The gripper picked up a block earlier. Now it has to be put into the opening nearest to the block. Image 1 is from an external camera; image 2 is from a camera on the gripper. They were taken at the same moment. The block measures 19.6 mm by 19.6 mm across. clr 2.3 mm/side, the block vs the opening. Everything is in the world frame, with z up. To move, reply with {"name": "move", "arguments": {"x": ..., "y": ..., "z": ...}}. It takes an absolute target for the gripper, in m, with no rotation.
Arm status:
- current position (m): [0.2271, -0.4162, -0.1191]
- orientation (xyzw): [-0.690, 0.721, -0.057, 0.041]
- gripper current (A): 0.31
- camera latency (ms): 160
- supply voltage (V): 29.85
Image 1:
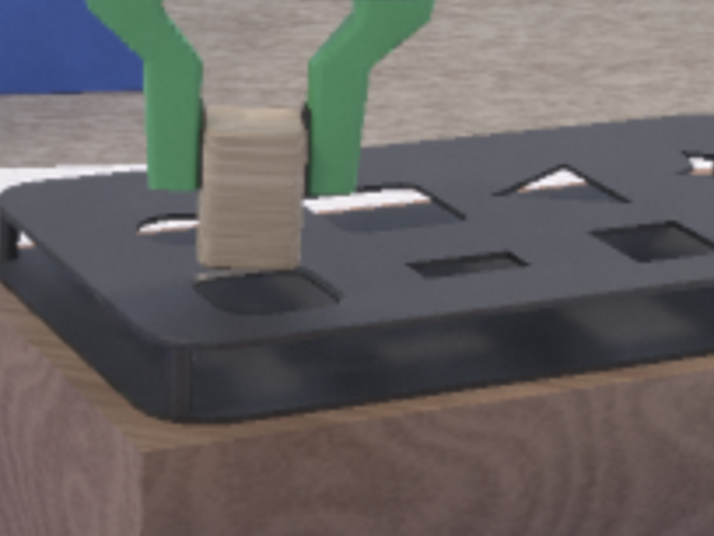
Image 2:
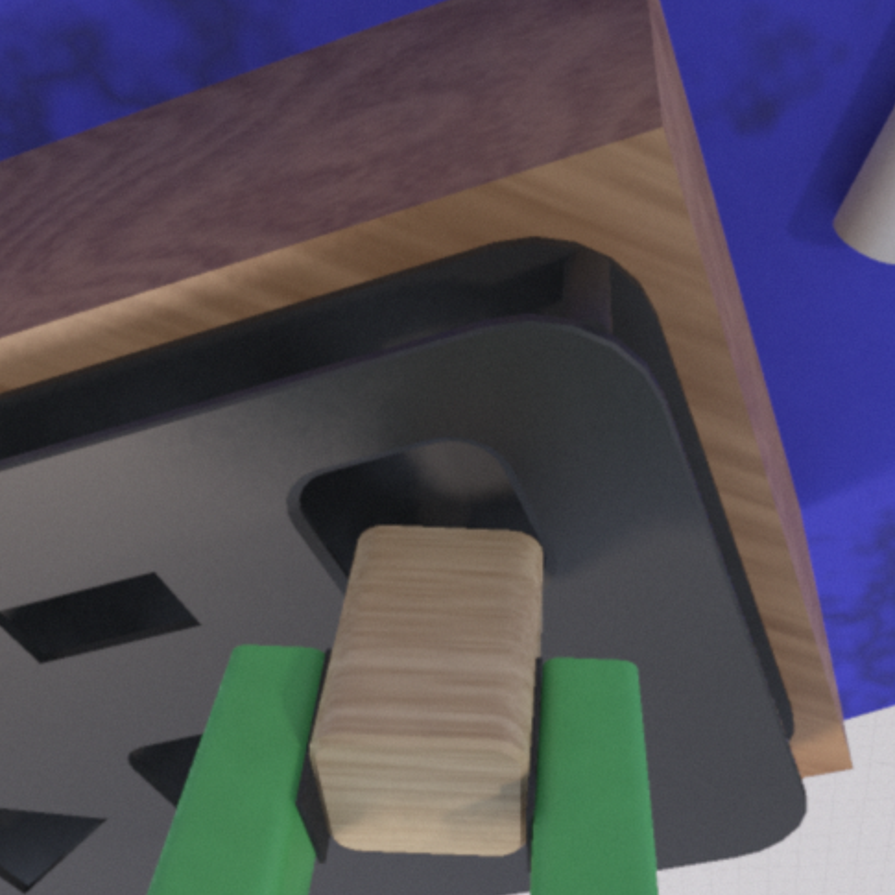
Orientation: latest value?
[-0.690, 0.721, -0.057, 0.041]
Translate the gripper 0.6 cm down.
{"name": "move", "arguments": {"x": 0.2271, "y": -0.4162, "z": -0.1251}}
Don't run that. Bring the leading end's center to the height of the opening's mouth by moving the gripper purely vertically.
{"name": "move", "arguments": {"x": 0.2271, "y": -0.4162, "z": -0.1260}}
